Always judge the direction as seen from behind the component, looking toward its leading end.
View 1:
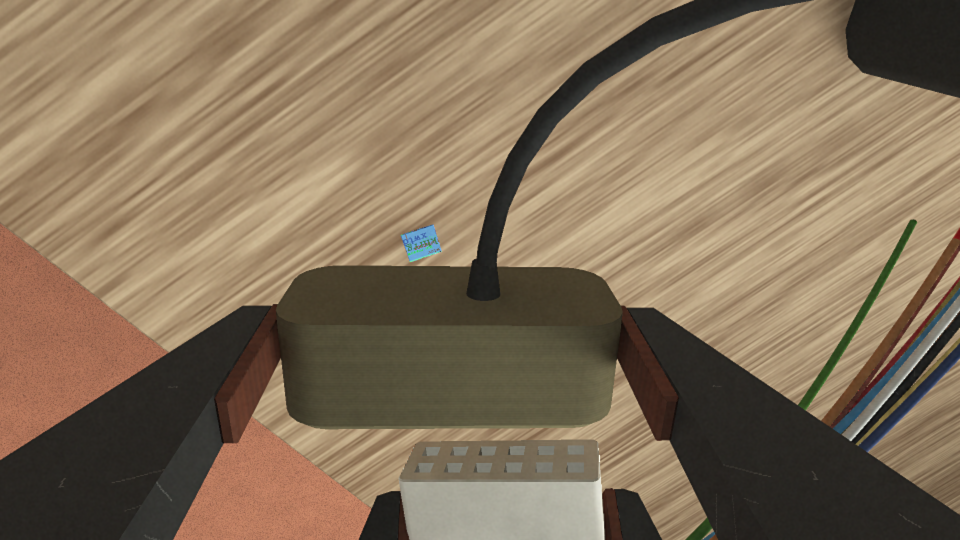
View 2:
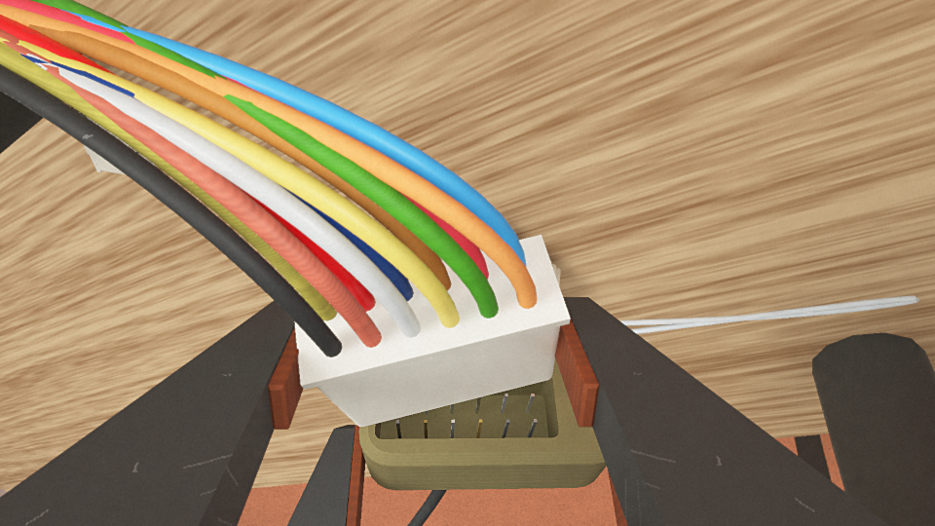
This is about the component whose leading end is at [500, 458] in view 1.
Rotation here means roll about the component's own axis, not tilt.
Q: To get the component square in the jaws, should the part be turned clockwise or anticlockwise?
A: Clockwise
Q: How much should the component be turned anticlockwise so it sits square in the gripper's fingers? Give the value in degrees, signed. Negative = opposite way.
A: -12
